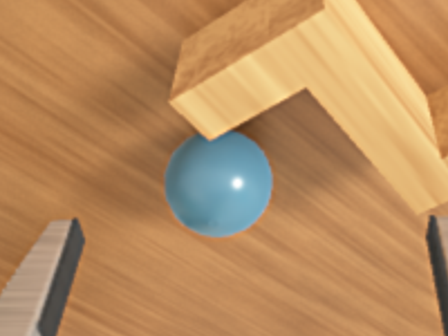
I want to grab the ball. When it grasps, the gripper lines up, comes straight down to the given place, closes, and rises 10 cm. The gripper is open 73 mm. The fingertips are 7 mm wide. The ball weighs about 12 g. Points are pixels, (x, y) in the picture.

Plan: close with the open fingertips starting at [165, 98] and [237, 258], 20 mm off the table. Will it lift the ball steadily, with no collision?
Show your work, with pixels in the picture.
Way in: clear.
The fingers overlap it by 14 mm from their tips.
Width at the pads: 32 mm
Once gripped, the pads press on it about 10° from head-on.
Weight: about 12 g
Center of mass: [218, 182], 4 mm horizontally from the middle of where it's gripped
The pads can hold that.
Answer: Yes.
